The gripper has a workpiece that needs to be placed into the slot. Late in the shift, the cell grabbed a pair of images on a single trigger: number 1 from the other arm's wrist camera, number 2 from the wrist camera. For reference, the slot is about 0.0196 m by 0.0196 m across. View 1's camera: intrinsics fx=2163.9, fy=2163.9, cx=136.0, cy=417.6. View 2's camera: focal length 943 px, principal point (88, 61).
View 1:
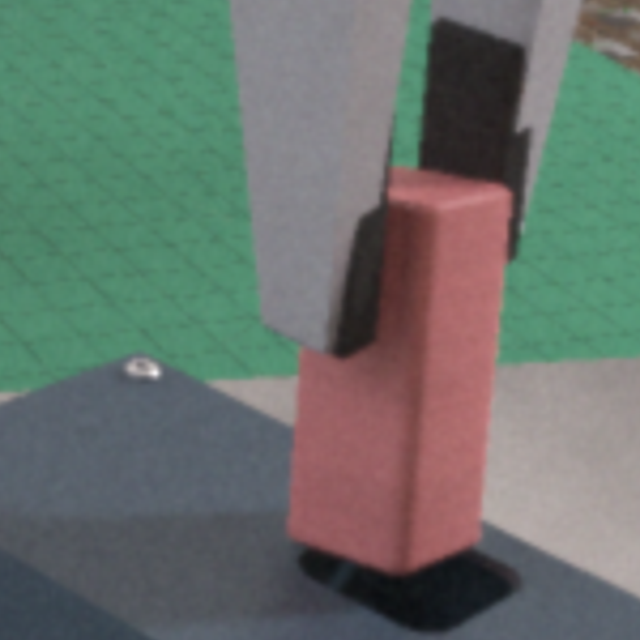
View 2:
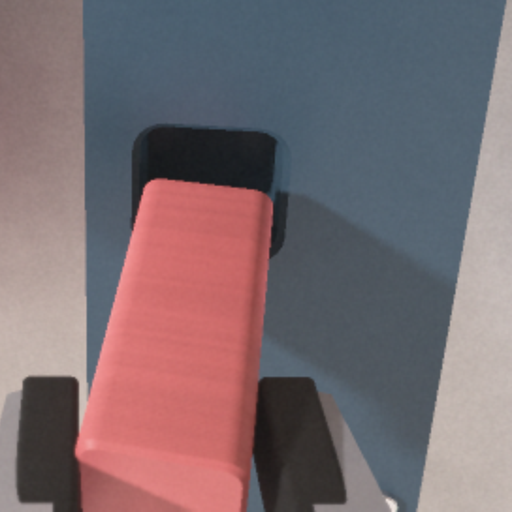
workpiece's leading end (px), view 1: (383, 540)
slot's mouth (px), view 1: (410, 571)
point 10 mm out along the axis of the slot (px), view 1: (424, 496)
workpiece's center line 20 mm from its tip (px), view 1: (396, 377)
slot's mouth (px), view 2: (209, 195)
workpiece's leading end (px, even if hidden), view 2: (206, 229)
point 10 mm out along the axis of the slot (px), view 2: (207, 234)
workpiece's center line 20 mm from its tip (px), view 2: (187, 340)
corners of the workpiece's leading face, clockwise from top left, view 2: (149, 177), (269, 192), (260, 279), (148, 264)
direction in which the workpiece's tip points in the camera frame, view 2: [0.22, -0.53, 0.82]
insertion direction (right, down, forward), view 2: [0.14, -0.39, 0.91]
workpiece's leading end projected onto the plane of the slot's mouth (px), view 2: (206, 222)
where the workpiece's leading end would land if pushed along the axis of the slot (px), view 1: (380, 555)
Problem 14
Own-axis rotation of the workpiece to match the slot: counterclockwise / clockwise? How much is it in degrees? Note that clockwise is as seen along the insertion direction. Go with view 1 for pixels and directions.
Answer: 1 degree counterclockwise
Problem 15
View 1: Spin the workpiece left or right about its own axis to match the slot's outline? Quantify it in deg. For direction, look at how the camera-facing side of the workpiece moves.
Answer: 1 degree right
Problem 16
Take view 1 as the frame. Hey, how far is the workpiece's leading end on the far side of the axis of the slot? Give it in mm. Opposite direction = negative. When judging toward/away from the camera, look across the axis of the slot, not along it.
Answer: 2.5
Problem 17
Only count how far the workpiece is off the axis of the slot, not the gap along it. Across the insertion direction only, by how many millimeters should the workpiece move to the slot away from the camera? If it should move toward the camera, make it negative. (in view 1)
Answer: -2.5 mm
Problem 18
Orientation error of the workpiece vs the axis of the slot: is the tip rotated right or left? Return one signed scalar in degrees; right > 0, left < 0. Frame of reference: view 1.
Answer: 6
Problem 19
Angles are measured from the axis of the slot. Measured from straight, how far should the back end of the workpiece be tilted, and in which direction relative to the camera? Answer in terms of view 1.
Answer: 9°, toward the camera
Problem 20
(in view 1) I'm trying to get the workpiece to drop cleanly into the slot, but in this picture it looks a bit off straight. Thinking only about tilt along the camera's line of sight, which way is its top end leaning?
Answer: Away from the camera
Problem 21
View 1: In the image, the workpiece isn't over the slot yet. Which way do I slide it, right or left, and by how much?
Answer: Right, 3.7 mm
